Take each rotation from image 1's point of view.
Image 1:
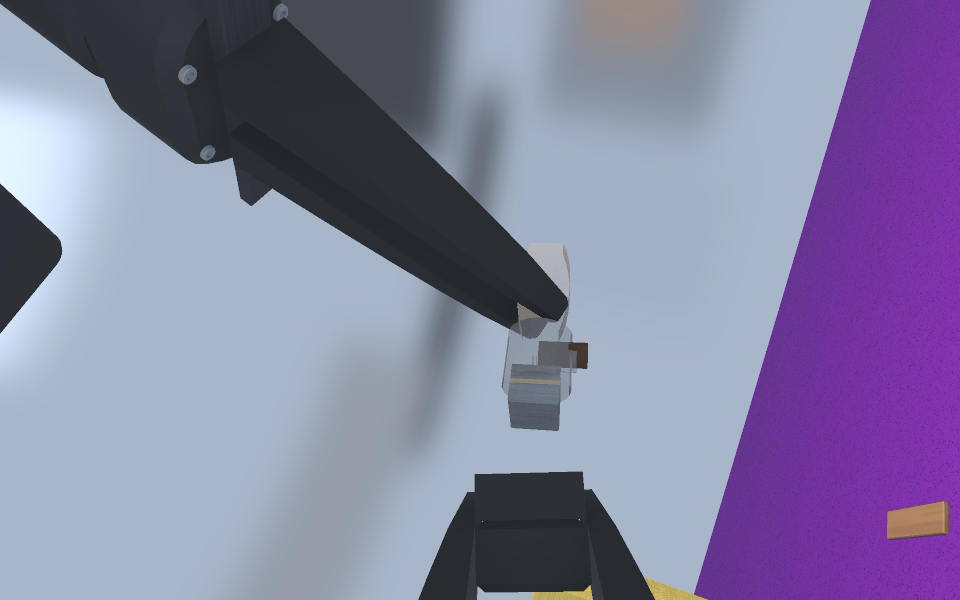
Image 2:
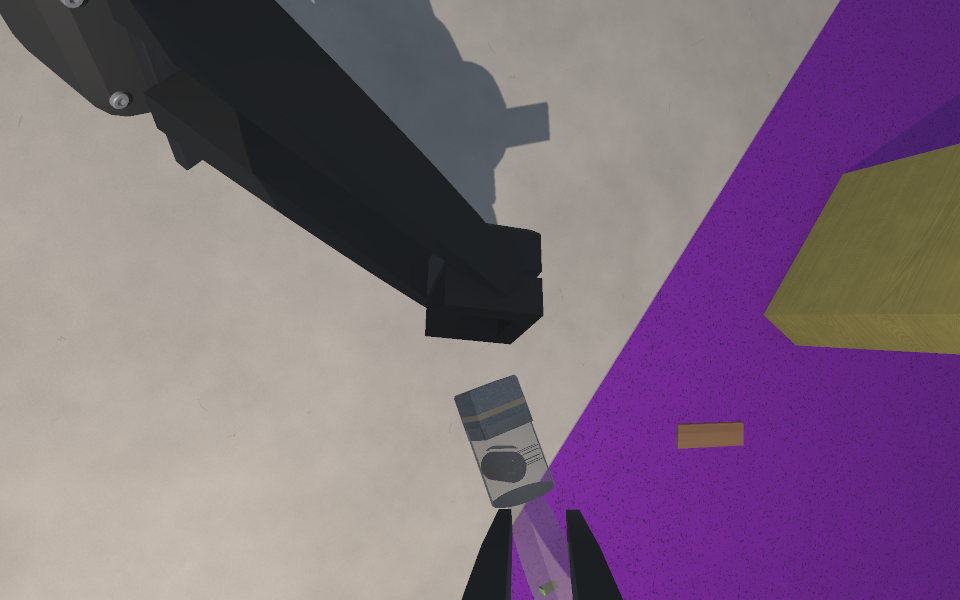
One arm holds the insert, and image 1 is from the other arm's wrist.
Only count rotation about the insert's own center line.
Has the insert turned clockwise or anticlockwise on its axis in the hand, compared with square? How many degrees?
26° anticlockwise
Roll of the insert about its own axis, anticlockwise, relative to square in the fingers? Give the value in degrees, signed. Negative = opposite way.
26
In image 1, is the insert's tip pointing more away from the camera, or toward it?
toward
